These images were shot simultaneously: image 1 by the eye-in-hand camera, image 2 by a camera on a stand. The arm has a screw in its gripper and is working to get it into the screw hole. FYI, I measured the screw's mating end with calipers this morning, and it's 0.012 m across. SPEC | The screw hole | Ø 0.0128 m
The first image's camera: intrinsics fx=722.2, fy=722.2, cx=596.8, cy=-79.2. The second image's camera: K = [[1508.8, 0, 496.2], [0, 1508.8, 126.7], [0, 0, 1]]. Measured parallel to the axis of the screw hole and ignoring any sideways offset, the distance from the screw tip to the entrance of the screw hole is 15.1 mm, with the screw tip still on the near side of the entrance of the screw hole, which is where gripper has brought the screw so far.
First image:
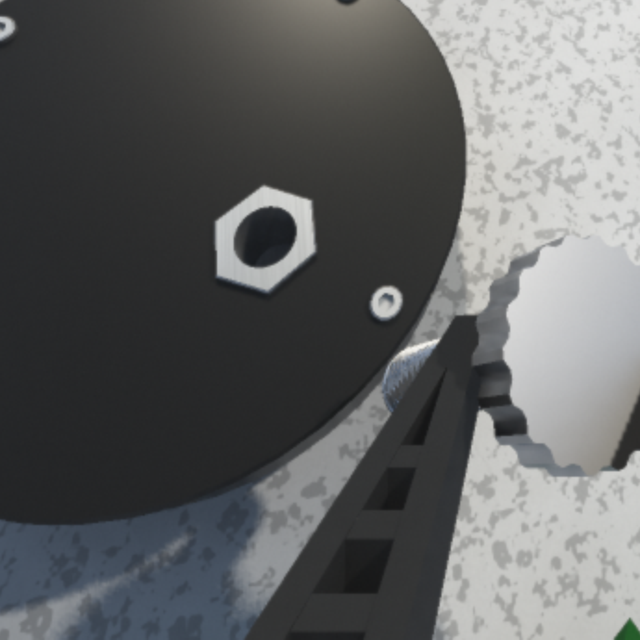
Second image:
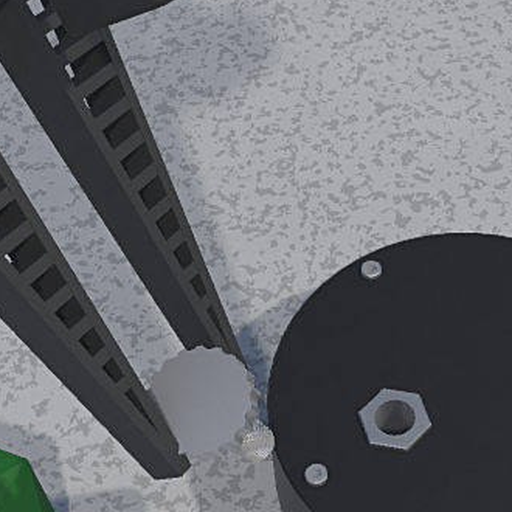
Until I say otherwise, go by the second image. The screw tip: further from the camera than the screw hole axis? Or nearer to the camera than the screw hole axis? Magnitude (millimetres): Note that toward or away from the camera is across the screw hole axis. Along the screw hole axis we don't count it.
nearer, 14 mm
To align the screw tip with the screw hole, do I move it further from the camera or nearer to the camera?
further
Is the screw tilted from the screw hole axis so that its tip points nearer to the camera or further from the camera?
further
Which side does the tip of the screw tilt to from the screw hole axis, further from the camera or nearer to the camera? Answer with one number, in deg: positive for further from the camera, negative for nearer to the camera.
19
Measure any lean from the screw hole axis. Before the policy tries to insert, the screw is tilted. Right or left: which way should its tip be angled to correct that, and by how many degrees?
Left, 11 degrees
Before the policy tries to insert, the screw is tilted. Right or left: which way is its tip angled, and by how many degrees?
Right, 11 degrees
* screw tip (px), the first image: [410, 383]
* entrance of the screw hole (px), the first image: [265, 236]
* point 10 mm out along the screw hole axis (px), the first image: [260, 224]
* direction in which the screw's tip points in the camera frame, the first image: [-0.59, 0.50, 0.64]
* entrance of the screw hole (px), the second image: [394, 417]
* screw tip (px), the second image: [255, 443]
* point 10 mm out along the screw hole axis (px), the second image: [394, 400]
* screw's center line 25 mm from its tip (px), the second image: [233, 426]
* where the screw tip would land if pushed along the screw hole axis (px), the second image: [259, 469]
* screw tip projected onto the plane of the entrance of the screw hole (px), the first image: [406, 389]
